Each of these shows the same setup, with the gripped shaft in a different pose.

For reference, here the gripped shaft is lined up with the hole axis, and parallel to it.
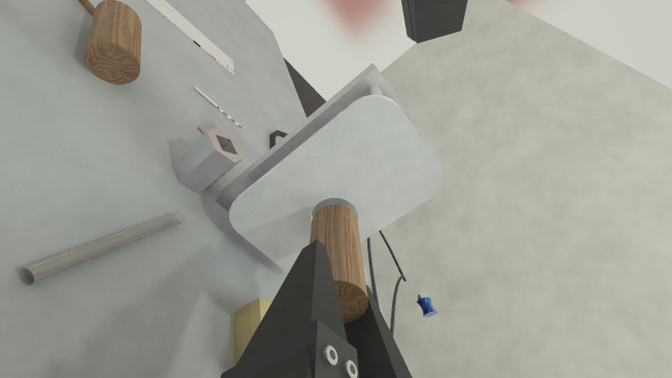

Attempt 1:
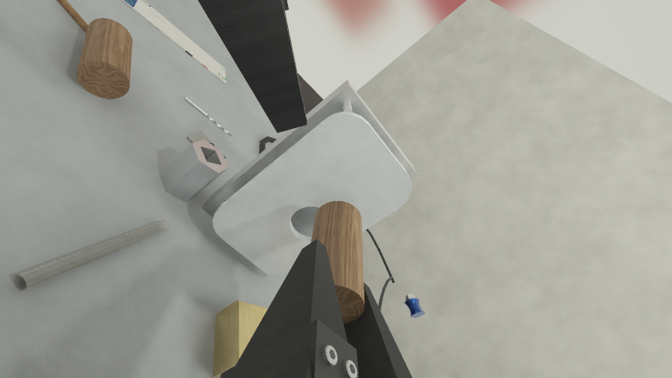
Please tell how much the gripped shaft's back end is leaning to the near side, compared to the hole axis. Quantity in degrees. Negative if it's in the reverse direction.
-5

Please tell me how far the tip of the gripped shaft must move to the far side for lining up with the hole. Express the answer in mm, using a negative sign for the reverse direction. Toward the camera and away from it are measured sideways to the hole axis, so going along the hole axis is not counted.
15
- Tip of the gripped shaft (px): x=338, y=219
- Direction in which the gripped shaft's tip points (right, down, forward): [0.05, -0.55, 0.83]

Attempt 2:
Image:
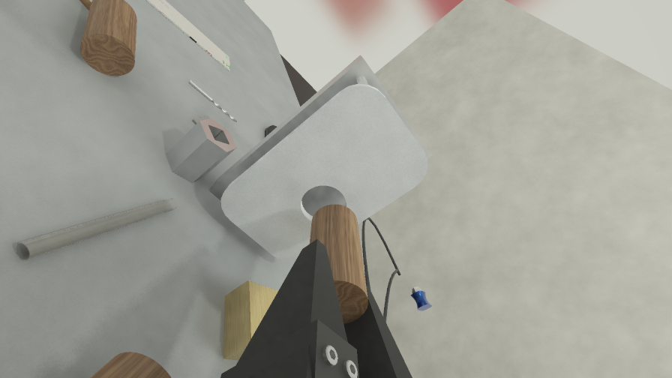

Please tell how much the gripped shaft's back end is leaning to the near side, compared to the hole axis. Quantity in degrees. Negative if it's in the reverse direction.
0

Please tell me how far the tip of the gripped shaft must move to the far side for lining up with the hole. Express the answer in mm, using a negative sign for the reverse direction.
-4
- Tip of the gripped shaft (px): x=334, y=223
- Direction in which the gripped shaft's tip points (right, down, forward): [-0.02, -0.49, 0.87]

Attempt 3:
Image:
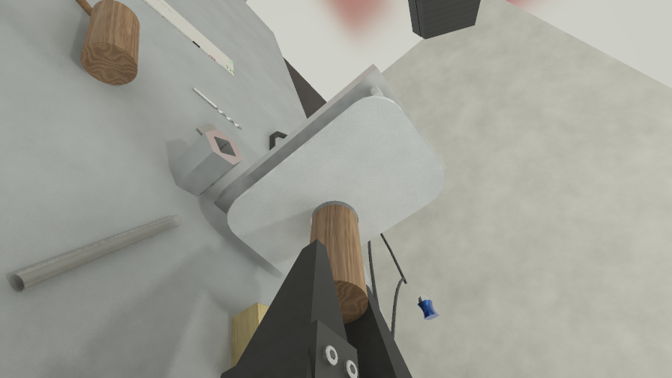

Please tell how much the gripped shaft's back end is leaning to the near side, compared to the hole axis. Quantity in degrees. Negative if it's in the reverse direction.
0

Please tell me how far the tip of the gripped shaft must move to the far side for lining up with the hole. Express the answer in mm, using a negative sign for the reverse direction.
0
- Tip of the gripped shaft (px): x=334, y=223
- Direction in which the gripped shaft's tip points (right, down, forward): [-0.01, -0.48, 0.87]

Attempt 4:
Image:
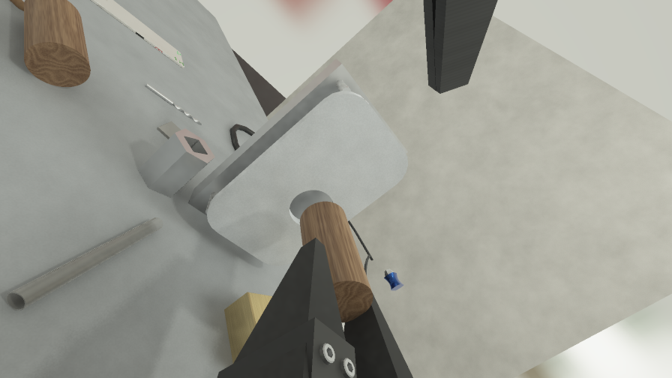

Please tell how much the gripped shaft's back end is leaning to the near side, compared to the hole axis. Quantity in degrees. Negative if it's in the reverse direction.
0

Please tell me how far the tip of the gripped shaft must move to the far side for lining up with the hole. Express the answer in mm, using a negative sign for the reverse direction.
4
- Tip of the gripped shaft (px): x=323, y=220
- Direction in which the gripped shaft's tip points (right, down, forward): [-0.18, -0.52, 0.84]

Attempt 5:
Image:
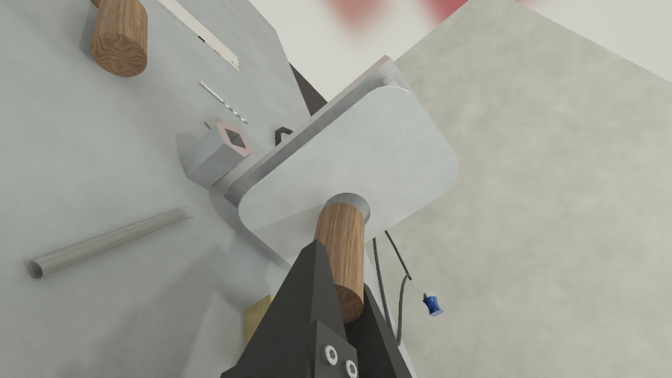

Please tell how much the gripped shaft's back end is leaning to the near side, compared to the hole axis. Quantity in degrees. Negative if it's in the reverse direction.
-3

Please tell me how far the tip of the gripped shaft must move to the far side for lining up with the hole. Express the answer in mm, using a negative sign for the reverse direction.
-3
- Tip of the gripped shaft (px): x=341, y=221
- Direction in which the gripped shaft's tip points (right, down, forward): [0.09, -0.53, 0.84]

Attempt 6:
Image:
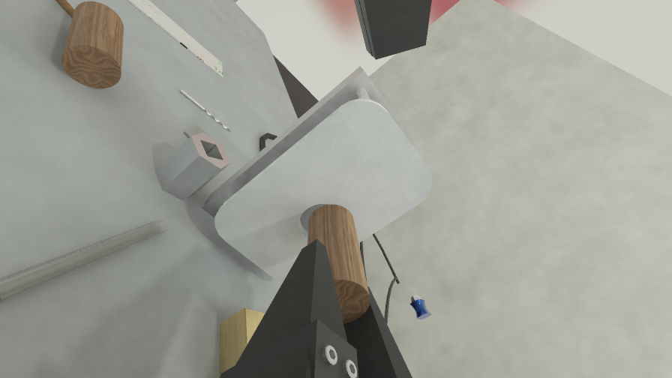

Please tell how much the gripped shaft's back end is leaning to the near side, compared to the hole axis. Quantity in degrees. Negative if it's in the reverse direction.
0

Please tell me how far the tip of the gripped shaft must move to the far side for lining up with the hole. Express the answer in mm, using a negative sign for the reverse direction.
1
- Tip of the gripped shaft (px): x=331, y=223
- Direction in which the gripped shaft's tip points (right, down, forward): [-0.06, -0.48, 0.87]

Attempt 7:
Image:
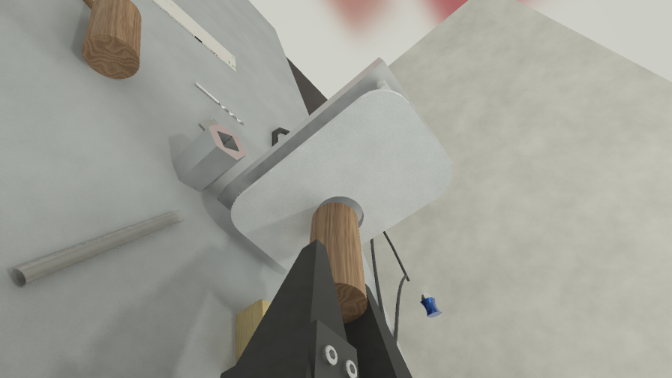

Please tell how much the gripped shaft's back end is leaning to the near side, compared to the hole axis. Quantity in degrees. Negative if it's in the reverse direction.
-2

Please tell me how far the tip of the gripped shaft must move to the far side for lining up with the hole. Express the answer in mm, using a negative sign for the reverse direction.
-2
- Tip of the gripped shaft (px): x=334, y=221
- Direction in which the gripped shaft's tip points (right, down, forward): [-0.01, -0.52, 0.85]
